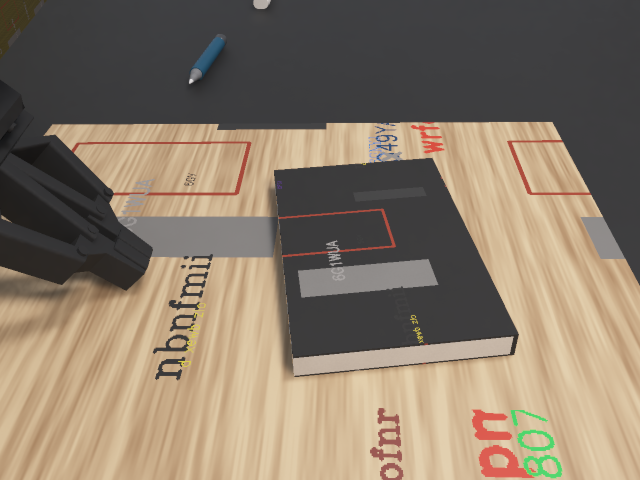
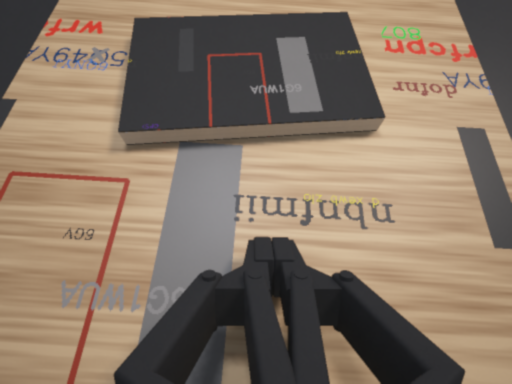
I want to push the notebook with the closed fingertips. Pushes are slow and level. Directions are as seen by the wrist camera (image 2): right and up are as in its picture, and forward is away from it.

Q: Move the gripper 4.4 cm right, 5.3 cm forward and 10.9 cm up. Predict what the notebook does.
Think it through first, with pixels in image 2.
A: The push goes from (270, 254) to (335, 62).
In image 2, it goes mostly up.
The center of mass is at (248, 71).
The push's line passes right of the center of mass.
Pushing up, right of the center of mass, turns it counterclockwise.
Answer: It slides, and turns counterclockwise by about 35° (seen from above).

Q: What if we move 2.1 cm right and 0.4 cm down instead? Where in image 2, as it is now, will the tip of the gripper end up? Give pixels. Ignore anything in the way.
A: (317, 264)

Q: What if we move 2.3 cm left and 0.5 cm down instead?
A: (218, 264)

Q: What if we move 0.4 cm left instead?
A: (261, 254)

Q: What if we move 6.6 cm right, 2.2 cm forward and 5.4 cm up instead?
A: (396, 139)
